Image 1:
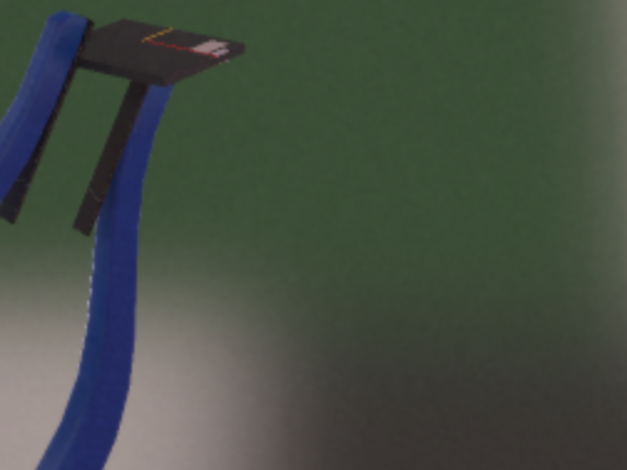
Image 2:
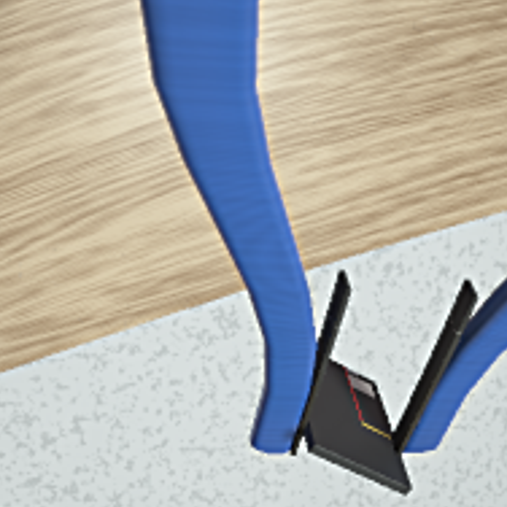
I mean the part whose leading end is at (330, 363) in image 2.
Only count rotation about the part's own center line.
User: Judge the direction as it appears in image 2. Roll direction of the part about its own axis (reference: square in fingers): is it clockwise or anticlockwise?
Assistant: Clockwise
